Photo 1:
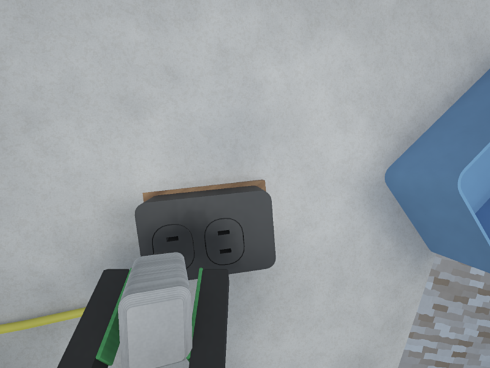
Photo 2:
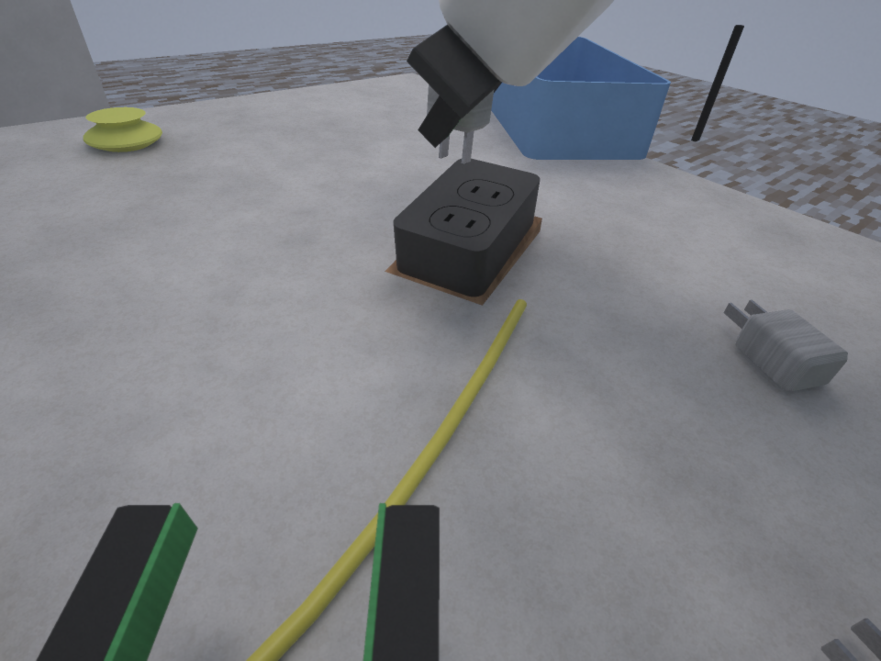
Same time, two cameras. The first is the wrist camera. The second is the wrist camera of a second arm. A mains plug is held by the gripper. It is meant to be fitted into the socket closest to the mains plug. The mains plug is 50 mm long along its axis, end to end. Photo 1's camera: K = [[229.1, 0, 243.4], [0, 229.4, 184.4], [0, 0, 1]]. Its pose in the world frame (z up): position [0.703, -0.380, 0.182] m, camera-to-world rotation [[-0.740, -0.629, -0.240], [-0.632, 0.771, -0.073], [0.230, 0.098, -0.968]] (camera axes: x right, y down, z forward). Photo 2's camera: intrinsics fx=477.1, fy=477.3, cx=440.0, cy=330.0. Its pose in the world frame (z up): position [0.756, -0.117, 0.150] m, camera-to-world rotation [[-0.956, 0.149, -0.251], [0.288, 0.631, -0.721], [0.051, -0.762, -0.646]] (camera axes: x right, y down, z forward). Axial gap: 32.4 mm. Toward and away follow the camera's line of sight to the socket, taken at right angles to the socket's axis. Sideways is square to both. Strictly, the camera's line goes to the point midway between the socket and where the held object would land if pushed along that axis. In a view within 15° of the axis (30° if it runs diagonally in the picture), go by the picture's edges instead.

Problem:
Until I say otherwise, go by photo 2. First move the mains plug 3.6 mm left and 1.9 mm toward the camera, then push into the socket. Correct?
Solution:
No. That move goes the wrong way. Tilt the mains plug's rear end 4 degrees left and 11 degrees toward the camera, pivoting on its leading end. Roll it 5 degrees counterclockwise, as seen from its rear end. Move the mains plug 3.6 mm right and 1.9 mm toward the camera. Then push it straight in.
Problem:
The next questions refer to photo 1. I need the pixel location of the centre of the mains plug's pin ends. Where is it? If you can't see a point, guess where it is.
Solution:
(161, 265)
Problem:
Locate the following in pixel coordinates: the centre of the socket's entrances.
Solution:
(173, 248)
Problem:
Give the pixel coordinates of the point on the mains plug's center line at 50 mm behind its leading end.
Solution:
(157, 334)
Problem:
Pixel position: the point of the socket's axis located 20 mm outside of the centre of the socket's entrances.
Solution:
(167, 262)
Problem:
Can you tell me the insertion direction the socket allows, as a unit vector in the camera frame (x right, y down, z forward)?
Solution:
[-0.12, -0.11, 0.99]
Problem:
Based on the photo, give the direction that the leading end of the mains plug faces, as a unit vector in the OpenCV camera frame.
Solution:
[-0.32, -0.08, 0.95]
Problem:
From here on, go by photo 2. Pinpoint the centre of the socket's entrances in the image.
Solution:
(459, 220)
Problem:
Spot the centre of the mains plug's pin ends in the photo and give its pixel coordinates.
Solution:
(454, 160)
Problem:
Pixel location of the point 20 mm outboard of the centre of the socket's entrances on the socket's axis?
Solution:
(461, 186)
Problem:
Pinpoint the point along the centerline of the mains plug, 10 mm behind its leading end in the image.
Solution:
(456, 138)
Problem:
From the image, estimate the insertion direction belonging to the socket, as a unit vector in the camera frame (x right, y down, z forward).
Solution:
[0.00, 0.70, 0.72]
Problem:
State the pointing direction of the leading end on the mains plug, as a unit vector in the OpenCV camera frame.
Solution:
[-0.08, 0.81, 0.58]
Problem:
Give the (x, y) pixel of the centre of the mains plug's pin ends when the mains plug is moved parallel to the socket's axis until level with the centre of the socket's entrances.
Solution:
(453, 218)
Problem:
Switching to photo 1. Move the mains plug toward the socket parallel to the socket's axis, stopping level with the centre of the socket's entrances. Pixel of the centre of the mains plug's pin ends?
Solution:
(172, 242)
